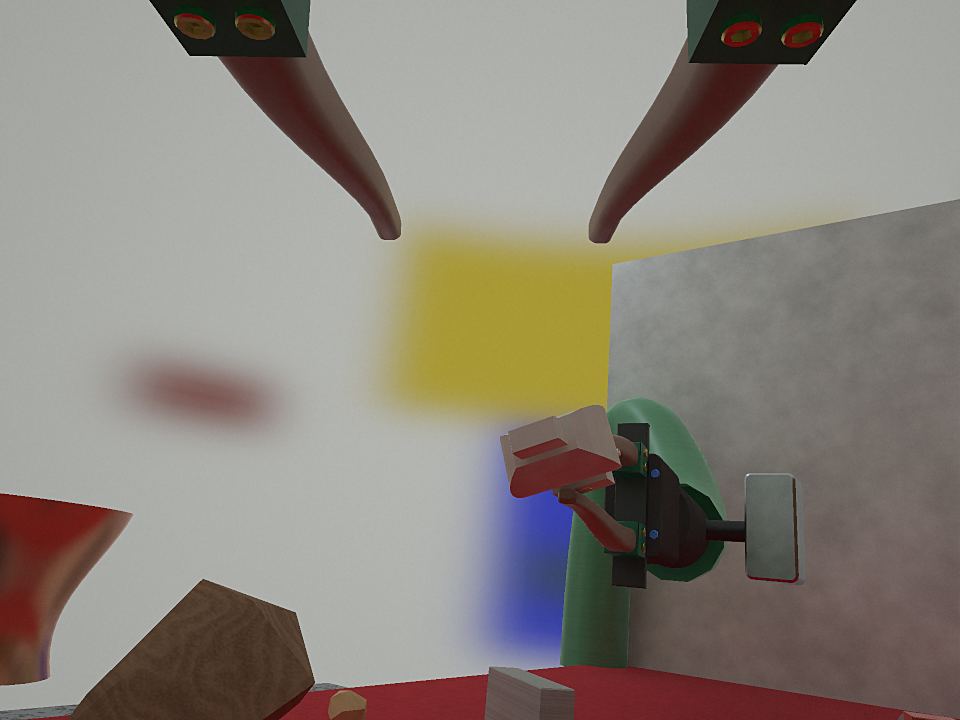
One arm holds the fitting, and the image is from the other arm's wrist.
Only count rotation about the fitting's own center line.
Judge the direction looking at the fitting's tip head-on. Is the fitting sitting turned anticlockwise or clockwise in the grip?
anticlockwise
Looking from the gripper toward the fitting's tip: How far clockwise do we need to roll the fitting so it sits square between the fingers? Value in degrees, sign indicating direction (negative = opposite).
-17.9
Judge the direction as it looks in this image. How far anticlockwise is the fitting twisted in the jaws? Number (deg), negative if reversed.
17.9
